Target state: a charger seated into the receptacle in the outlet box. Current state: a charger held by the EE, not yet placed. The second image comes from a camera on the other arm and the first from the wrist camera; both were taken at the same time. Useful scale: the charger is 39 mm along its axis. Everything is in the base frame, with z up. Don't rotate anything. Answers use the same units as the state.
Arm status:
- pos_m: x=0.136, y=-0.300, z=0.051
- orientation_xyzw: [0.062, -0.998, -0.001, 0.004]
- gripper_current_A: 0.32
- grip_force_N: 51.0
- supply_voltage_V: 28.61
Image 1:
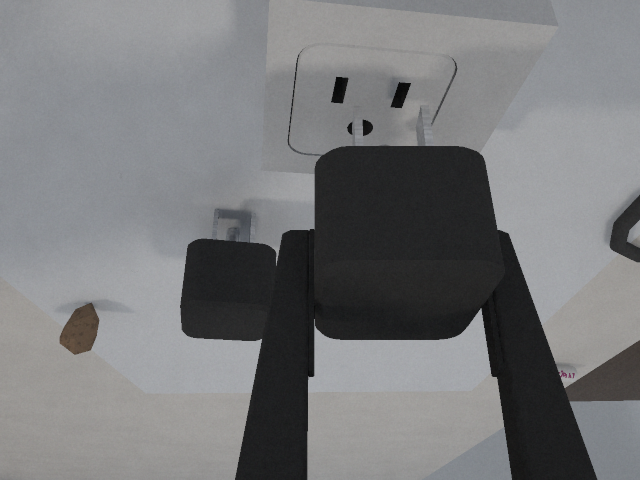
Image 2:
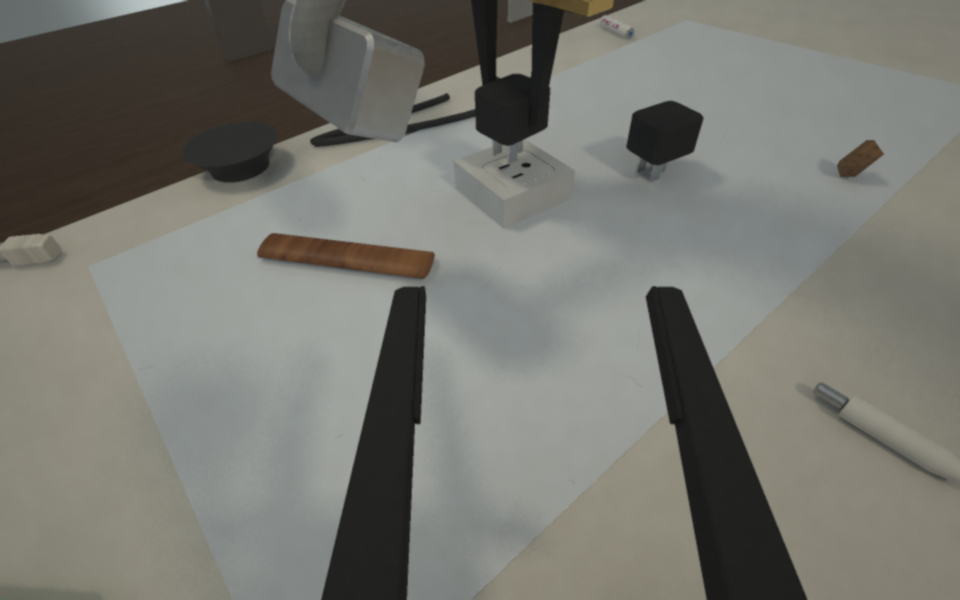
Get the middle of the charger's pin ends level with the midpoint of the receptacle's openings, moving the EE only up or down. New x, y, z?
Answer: x=0.136, y=-0.300, z=0.043
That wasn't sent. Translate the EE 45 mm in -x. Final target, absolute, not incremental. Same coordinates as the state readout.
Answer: x=0.091, y=-0.300, z=0.051
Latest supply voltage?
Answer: 28.61 V
